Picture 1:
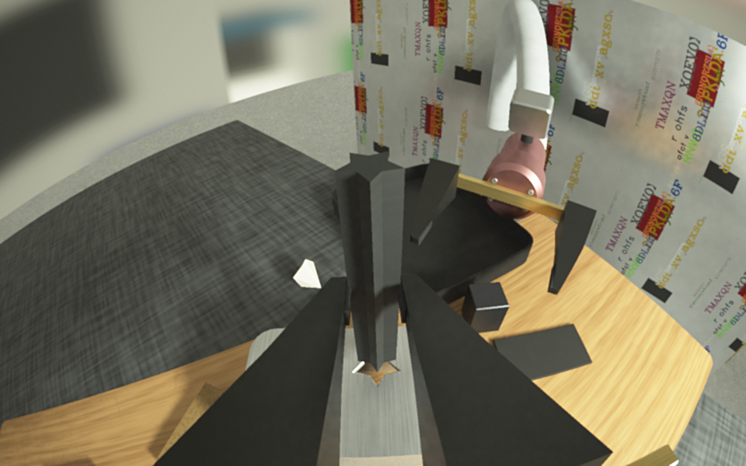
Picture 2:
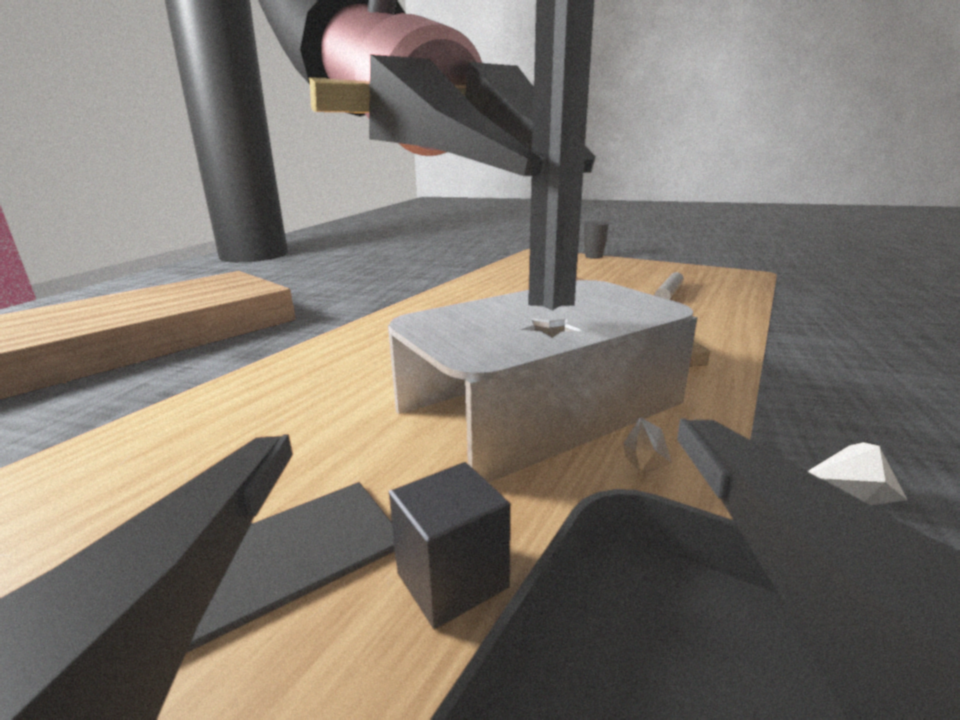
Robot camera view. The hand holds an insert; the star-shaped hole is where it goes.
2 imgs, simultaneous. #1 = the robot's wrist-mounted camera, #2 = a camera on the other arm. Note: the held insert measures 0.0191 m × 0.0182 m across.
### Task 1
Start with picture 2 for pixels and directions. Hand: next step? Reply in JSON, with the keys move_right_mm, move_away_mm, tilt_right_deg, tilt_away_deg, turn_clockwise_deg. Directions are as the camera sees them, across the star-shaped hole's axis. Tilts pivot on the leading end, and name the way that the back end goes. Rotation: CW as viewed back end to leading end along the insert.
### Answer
{"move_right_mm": 0.1, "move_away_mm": 0.3, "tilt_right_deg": 0, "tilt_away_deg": 0, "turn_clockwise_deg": 0}
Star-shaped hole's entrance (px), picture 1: [376, 364]
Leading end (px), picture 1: [376, 355]
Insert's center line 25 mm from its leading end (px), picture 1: [375, 328]
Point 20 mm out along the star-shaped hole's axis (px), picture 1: [375, 346]
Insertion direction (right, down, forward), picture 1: [0.03, 0.77, 0.64]
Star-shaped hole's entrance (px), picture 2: [550, 326]
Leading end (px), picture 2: [550, 303]
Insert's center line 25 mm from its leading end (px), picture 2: [553, 242]
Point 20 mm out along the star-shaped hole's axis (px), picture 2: [552, 280]
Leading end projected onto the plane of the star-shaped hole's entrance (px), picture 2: [549, 326]
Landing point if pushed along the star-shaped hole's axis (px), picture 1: [377, 364]
